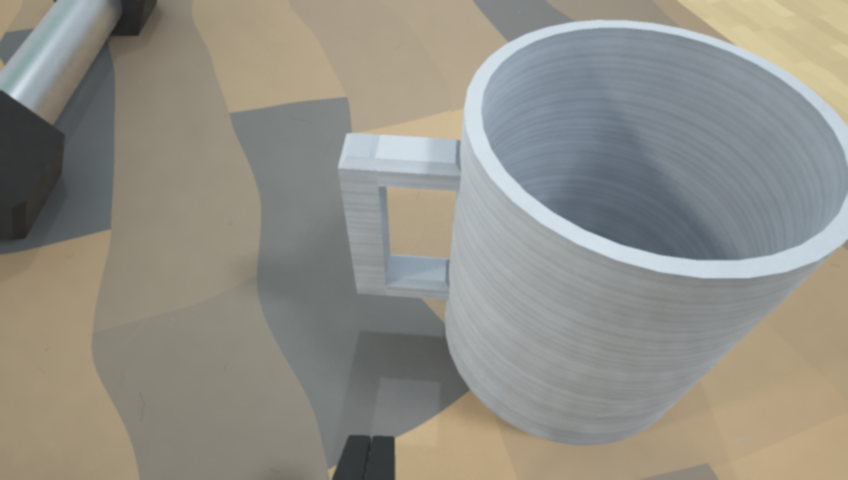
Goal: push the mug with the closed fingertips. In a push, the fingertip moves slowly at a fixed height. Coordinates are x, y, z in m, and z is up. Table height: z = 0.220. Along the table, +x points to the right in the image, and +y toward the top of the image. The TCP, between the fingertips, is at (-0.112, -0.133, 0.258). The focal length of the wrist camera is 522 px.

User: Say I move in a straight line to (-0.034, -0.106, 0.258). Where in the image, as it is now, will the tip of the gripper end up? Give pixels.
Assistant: (694, 353)

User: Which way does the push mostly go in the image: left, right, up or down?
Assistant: right

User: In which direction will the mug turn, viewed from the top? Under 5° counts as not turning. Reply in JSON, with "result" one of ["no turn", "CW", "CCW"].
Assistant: {"result": "CCW"}

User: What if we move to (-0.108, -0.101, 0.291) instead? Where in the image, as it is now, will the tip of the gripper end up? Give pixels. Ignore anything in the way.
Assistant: (392, 257)
